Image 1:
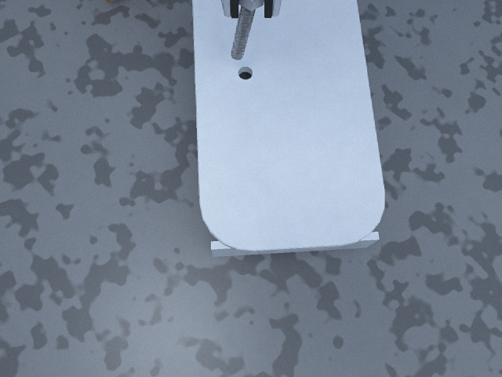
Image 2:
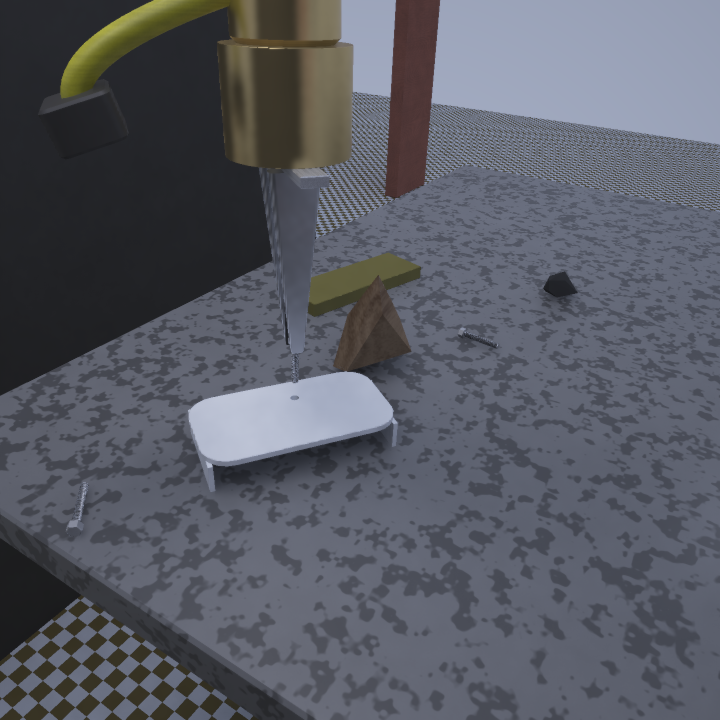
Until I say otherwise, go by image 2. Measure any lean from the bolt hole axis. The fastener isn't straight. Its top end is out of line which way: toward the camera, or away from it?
toward
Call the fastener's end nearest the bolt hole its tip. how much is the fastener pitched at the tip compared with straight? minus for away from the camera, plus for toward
-7.1°
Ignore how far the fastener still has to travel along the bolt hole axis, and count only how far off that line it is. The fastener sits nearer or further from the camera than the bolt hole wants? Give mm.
Further, 3.6 mm.
